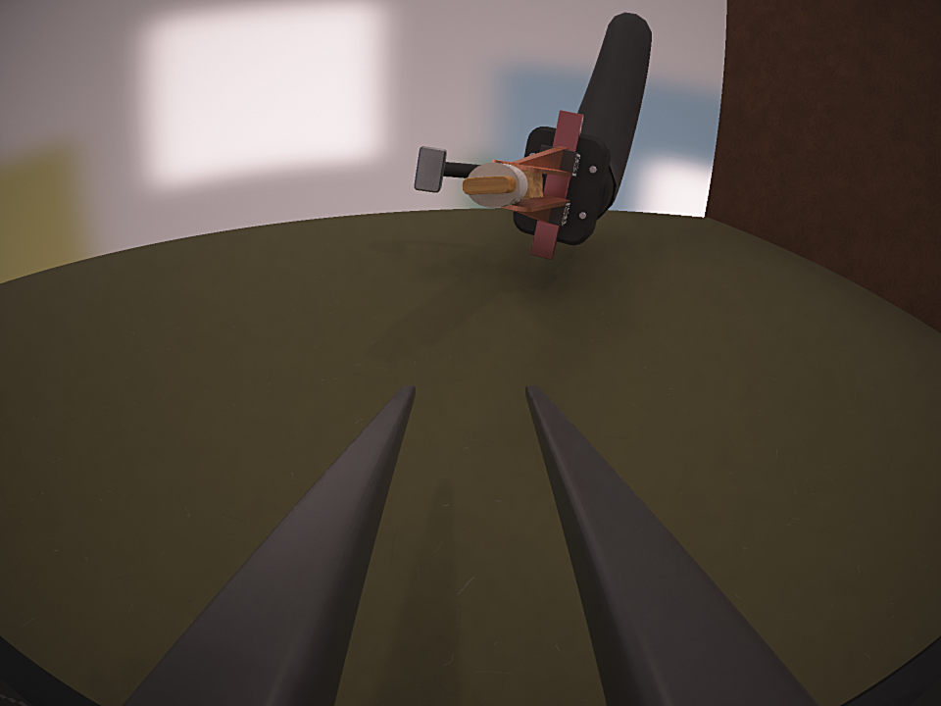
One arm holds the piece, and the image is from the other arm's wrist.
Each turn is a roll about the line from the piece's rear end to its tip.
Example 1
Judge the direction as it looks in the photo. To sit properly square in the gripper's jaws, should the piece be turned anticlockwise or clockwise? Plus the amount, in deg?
clockwise, 13°

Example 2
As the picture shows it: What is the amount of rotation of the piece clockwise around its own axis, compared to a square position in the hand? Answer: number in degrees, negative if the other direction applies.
-13

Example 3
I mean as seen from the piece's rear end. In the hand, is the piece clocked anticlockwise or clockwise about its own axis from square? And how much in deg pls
clockwise, 13°

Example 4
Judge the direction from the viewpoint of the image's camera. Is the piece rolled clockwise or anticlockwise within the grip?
anticlockwise
